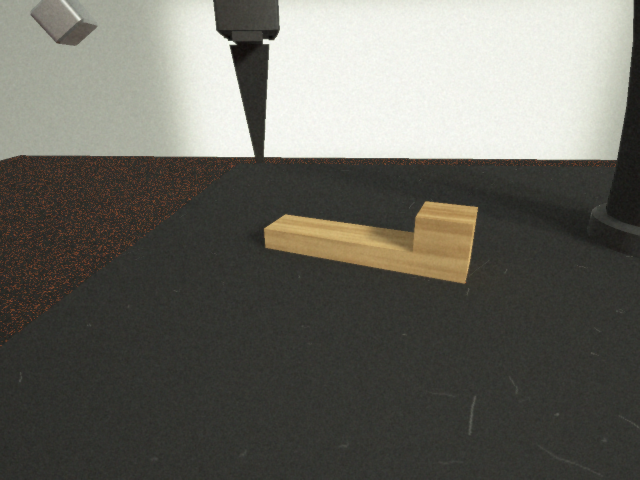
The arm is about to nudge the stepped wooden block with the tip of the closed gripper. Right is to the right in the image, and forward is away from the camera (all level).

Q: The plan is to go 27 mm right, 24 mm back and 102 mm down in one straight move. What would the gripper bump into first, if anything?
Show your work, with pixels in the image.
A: Path of the gripper's tip: (259, 161) to (296, 282)
Height above the table: 62 mm to -40 mm
After 49 mm, a finger hits the stepped wooden block at (280, 218).
Answer: The stepped wooden block
